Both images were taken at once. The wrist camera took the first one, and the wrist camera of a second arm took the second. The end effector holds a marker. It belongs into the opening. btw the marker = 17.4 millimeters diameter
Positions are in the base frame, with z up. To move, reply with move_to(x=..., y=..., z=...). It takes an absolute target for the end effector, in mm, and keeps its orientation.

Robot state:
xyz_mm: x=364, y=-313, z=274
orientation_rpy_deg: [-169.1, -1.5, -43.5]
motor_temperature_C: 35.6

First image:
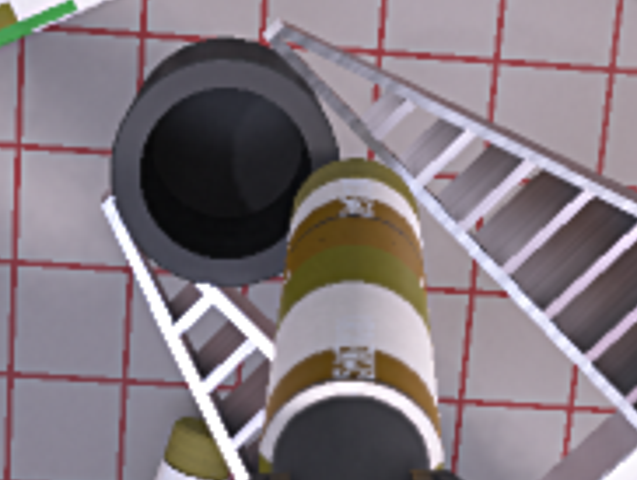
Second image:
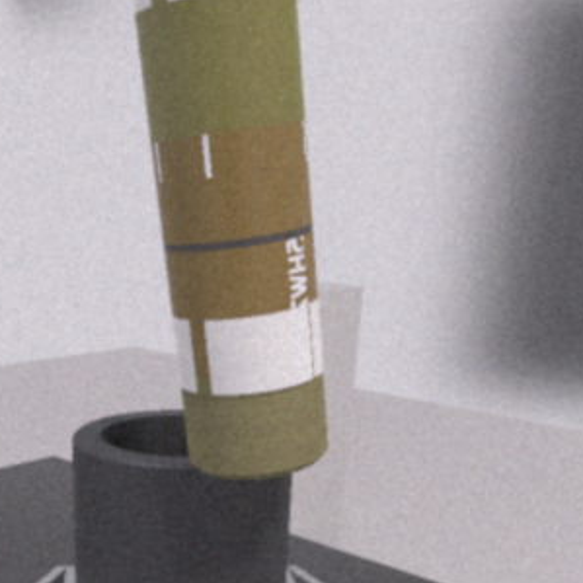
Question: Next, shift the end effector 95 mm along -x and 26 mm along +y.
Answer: move_to(x=269, y=-287, z=274)
